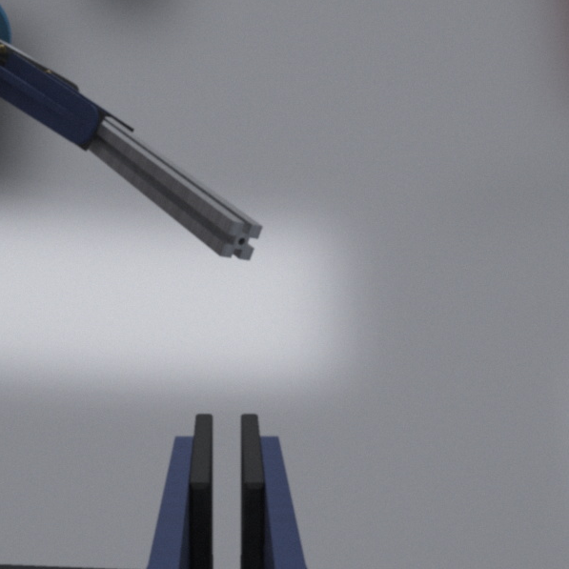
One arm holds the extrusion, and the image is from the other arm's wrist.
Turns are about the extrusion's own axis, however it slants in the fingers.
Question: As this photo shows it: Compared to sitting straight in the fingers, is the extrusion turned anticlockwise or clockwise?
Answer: anticlockwise
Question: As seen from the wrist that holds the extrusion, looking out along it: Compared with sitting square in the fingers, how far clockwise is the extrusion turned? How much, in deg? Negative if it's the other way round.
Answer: +14.0
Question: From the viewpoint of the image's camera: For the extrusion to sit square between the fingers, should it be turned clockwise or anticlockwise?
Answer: clockwise
